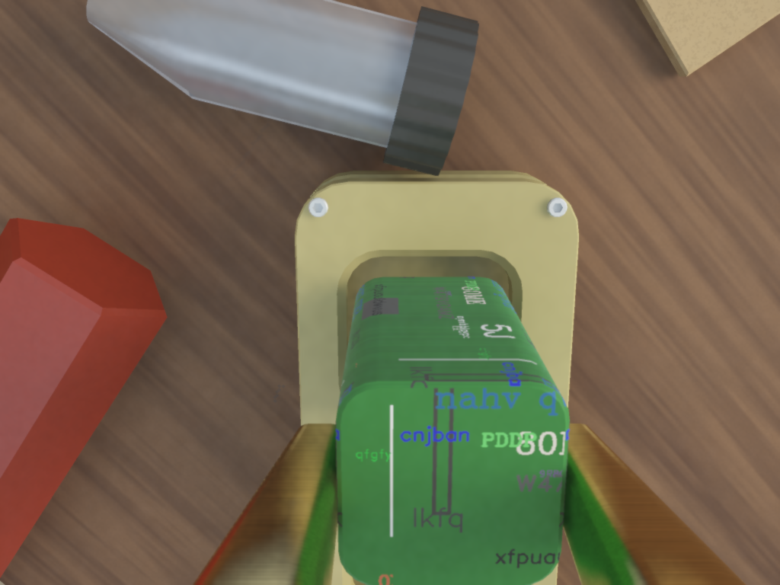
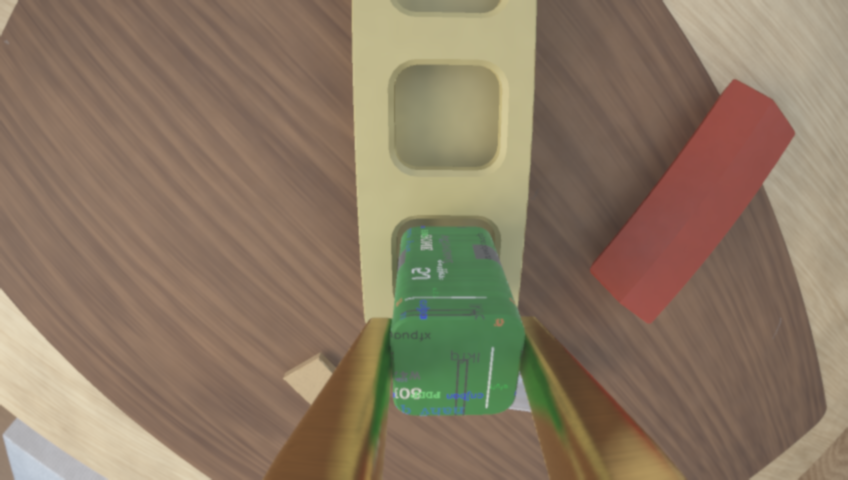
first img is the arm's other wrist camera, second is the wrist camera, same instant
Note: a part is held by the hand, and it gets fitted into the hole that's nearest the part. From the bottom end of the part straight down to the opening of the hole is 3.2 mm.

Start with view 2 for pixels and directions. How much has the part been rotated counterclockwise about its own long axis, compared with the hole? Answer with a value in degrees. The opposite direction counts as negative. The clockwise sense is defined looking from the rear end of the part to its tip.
0
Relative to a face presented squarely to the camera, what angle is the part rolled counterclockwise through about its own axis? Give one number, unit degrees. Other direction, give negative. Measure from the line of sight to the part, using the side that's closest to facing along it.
-7
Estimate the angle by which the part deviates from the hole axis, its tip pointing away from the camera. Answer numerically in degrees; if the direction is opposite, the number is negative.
0
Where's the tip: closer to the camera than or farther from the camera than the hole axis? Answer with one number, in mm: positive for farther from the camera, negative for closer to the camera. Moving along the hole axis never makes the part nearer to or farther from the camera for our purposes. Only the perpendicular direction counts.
-1.1
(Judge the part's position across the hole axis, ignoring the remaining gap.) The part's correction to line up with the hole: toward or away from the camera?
Away
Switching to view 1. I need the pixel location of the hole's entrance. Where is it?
[429, 339]
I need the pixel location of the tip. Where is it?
[430, 348]
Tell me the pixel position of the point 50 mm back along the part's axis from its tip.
[445, 451]
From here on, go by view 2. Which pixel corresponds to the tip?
[446, 267]
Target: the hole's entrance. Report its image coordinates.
[445, 266]
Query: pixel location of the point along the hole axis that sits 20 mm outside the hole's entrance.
[448, 291]
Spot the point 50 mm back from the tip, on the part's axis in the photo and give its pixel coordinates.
[454, 344]
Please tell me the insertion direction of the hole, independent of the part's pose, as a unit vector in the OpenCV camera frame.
[0.00, -0.38, 0.93]
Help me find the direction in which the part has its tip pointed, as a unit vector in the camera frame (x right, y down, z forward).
[0.00, -0.38, 0.93]
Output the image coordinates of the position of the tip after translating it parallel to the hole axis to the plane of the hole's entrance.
[445, 263]
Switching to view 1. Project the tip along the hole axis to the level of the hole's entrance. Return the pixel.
[429, 343]
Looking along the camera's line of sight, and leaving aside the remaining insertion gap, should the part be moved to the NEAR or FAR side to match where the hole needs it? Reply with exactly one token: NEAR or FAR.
NEAR
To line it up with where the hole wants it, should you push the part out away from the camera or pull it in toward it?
Pull in
